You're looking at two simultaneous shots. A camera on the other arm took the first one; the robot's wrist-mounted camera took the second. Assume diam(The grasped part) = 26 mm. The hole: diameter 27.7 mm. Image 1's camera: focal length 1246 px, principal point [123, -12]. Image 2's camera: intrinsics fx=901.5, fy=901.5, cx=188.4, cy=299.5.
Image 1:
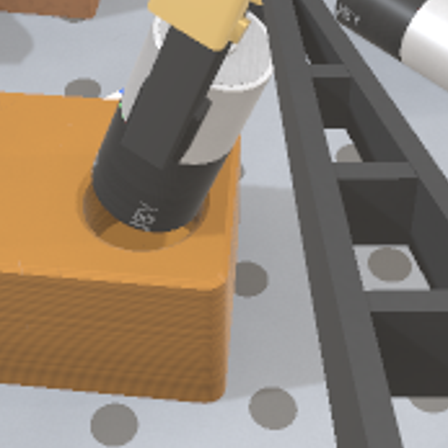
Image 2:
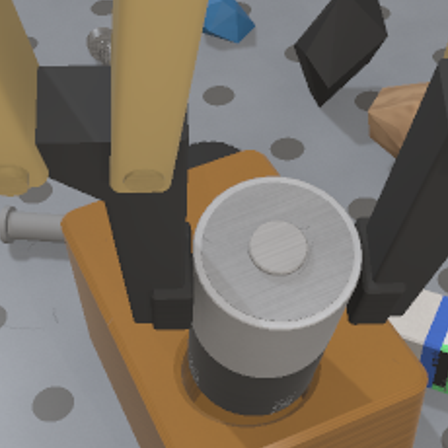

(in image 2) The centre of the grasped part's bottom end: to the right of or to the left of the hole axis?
Right

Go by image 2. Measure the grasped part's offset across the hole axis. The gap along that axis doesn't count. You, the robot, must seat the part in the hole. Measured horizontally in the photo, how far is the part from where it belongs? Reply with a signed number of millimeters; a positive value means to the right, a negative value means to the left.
+1.0 mm

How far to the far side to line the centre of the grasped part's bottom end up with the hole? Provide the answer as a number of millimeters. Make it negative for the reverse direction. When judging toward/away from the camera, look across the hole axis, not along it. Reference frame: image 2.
+0.5

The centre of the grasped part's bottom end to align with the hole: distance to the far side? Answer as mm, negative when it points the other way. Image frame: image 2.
+0.5

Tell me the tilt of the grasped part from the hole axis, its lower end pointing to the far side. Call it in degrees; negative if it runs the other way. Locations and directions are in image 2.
+18

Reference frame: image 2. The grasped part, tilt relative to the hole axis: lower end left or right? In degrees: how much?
5° left

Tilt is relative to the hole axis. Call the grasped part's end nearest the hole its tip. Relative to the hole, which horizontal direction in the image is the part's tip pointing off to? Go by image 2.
Left
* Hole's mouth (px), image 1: [142, 198]
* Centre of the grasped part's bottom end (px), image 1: [146, 184]
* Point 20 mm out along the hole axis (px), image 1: [139, 138]
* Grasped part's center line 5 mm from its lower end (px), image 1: [152, 172]
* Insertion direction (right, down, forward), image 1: [0.04, 0.77, 0.64]
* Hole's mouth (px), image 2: [246, 364]
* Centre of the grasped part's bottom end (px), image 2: [251, 354]
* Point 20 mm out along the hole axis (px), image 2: [244, 302]
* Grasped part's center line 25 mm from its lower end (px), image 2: [262, 309]
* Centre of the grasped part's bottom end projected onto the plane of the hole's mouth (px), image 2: [251, 366]
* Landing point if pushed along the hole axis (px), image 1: [147, 196]
